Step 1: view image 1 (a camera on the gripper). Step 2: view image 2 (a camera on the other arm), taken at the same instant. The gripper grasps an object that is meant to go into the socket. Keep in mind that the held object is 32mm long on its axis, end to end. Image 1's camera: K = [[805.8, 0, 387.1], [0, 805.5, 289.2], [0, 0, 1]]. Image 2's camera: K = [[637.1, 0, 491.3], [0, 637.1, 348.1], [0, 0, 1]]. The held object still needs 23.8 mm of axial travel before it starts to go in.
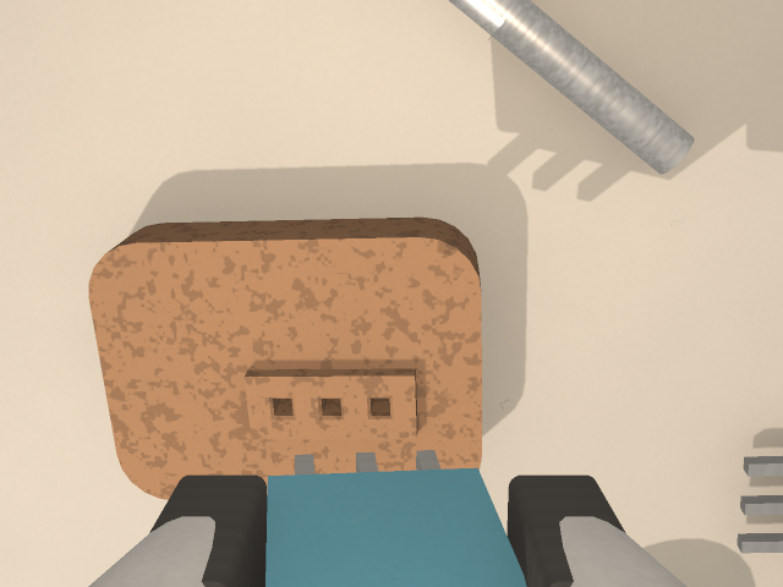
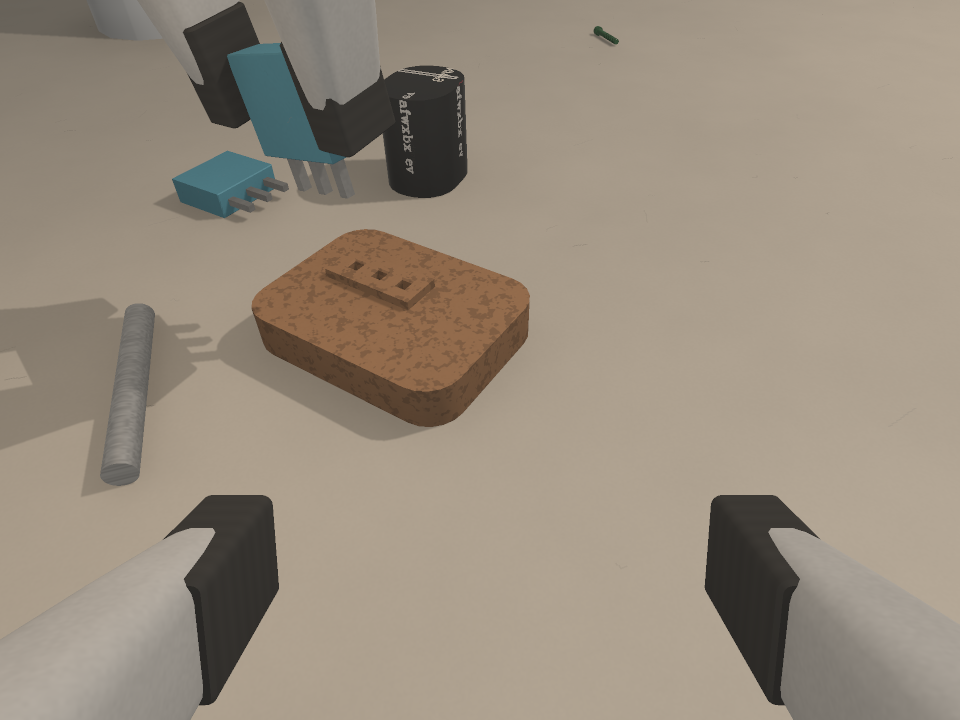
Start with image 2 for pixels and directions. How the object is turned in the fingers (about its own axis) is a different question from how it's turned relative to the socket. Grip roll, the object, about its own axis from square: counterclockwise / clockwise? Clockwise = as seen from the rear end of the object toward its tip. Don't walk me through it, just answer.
Clockwise
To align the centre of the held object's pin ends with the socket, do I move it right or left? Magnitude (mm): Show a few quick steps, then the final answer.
Tip at [325, 192], socket at [379, 273]
Gap along the axis ≈ 23.8 mm
Pushed straight in, it lands at [342, 273]
Its miss has a component of 36.2 px left
Scale that way ≈ 3.86 px/mm
Offset = 36.2 / 3.86 = 9.4 mm
=> 9.4 mm right
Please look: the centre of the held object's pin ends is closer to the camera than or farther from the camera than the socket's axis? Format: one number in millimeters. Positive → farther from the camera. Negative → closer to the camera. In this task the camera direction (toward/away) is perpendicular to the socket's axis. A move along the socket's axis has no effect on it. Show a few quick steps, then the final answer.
Image 2: tip at [325, 192], socket at [379, 273]
Image 1: tip at [365, 460], socket at [331, 408]
Let g be the gap along the axis, d the offset away from image 2's camera, and s the offset to the right in image 2
s ≈ -9.4 mm
In image 2 it looks 20.7 mm out along the axis: 0.82 g + 0.57 d + 0.02 s = 20.7
In image 1 it looks 6.2 mm across the axis (right is positive): 0.9 d - 0.43 s = 6.2
Solving: g = 23.8 mm, d = 2.4 mm
=> 2.4
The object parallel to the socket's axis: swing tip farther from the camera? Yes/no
Yes
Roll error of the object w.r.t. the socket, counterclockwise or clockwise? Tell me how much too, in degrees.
5 degrees clockwise
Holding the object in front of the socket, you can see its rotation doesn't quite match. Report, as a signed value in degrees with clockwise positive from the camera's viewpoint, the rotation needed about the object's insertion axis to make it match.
-5 degrees
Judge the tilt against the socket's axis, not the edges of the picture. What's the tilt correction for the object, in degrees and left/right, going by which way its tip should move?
8° left
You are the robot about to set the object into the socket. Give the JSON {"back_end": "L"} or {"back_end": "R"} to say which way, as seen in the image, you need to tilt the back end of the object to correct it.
{"back_end": "R"}
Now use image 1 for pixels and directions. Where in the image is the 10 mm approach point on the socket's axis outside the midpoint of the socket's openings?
[321, 440]
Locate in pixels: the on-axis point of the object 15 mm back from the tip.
[378, 530]
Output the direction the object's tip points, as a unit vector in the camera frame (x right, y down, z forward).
[-0.13, -0.34, 0.93]
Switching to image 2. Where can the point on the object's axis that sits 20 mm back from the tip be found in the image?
[296, 107]
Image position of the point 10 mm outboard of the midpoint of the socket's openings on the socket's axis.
[374, 241]
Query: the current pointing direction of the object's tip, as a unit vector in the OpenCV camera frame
[0.17, 0.80, 0.58]
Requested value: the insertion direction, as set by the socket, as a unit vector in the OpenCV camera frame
[0.01, 0.74, 0.68]
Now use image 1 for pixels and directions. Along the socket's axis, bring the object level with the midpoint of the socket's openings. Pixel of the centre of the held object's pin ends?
[380, 379]
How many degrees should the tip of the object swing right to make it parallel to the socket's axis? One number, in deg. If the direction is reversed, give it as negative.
11
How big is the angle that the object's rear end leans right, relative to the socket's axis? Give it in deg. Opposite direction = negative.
11
